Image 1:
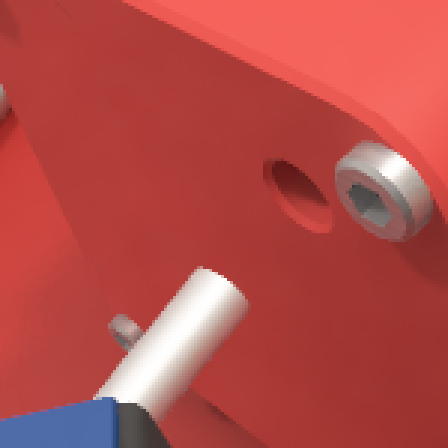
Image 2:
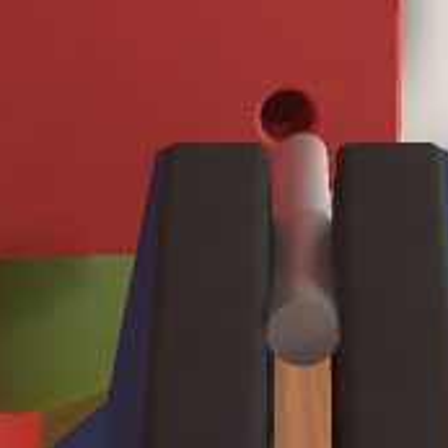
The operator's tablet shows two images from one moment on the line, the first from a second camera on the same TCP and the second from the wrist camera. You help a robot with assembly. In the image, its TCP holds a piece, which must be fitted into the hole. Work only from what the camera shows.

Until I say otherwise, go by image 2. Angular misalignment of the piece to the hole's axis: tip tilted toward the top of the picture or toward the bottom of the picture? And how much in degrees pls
7° up
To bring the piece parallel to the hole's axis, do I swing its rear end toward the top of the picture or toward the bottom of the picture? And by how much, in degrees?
7° up
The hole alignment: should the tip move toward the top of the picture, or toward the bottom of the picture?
up
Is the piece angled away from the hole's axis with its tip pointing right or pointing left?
right
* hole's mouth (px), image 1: (297, 196)
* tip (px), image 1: (222, 290)
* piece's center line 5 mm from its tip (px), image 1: (180, 343)
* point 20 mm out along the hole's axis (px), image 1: (104, 377)
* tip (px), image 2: (302, 155)
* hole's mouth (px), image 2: (287, 118)
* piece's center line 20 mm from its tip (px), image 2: (302, 230)
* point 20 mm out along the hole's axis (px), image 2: (301, 153)
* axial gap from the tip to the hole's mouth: 9.8 mm
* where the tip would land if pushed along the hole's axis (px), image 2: (295, 138)
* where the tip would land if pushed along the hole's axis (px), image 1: (318, 200)
